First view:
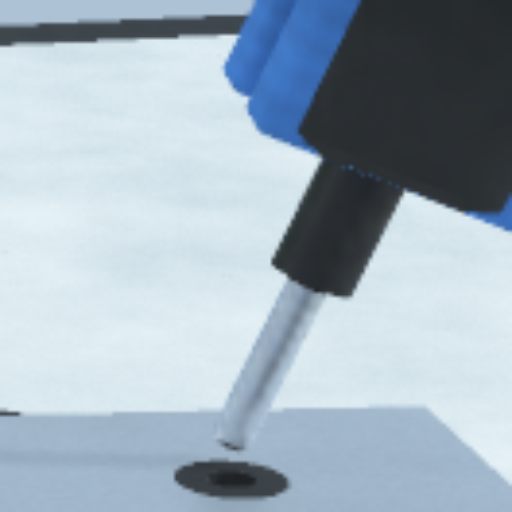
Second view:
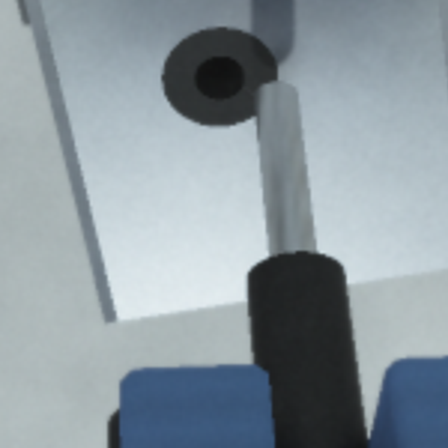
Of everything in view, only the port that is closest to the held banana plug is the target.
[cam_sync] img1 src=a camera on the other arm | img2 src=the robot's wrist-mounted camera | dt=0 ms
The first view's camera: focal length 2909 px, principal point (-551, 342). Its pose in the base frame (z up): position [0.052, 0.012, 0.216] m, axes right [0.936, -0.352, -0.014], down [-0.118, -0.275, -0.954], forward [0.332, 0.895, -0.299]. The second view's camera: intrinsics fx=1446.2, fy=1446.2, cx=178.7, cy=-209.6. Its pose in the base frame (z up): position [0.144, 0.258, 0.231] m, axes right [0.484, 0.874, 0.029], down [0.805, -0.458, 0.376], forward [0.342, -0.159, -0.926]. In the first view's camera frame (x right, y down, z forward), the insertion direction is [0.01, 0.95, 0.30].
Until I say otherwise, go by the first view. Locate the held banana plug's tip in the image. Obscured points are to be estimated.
(228, 444)

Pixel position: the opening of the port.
(231, 479)

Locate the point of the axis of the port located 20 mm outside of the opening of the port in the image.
(245, 278)

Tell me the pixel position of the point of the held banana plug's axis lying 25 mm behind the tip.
(344, 212)

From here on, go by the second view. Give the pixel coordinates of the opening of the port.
(220, 77)

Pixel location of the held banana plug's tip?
(275, 89)

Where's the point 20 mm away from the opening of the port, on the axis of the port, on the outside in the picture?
(234, 221)

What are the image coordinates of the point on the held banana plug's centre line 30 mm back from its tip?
(311, 426)

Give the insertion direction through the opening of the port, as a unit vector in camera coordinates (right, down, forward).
[-0.03, -0.38, 0.93]

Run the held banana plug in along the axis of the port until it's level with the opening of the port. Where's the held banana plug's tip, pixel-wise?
(273, 77)

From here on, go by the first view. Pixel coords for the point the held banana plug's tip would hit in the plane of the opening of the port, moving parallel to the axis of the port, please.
(227, 462)

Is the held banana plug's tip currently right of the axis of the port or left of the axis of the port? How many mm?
left, 0.5 mm

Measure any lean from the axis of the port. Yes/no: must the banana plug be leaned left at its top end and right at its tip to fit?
yes

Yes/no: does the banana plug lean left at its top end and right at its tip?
no

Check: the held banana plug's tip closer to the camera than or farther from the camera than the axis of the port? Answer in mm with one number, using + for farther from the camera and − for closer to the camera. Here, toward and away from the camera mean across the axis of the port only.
4.8

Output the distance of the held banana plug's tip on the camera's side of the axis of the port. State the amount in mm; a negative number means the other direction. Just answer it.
-4.8

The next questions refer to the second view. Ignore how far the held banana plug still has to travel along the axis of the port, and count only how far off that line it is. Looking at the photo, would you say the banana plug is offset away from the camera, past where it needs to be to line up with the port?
Yes

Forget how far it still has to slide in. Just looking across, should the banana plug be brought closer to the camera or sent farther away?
closer
